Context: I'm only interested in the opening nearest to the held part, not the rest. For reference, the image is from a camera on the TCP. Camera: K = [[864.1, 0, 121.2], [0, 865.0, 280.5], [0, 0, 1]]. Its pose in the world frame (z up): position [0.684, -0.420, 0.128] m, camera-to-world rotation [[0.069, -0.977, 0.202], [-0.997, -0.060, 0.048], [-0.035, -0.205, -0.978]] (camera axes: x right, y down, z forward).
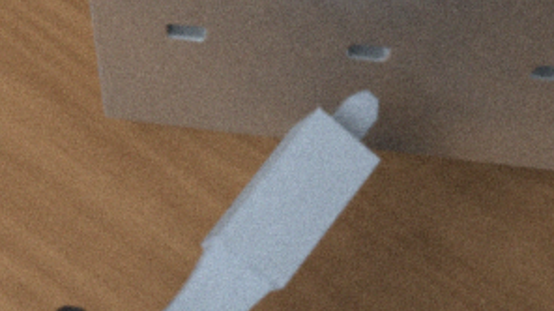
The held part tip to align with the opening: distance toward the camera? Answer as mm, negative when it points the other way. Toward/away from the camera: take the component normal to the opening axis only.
-2.1

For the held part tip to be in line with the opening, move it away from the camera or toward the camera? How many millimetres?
away, 2.1 mm

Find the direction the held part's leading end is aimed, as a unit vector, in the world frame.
[0.83, -0.56, -0.01]

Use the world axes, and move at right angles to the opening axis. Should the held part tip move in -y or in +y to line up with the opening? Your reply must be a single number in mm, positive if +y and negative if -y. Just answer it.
+0.2

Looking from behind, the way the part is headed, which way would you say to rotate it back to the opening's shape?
Counterclockwise.

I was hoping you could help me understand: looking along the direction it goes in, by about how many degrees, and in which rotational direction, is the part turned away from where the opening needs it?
12.7° clockwise

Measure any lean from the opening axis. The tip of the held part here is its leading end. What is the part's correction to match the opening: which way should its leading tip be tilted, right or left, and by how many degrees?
Left, 29.5 degrees

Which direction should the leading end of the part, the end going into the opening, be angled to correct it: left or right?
left

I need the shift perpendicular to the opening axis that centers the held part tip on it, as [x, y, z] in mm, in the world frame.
[0.0, 0.2, -2.2]
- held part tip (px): (370, 96)
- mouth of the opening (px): (368, 52)
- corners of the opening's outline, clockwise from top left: (351, 44), (391, 49), (384, 60), (346, 56)
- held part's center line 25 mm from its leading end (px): (235, 270)
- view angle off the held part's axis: 62.6°
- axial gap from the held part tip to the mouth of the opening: 6.4 mm
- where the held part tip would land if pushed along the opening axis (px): (375, 43)
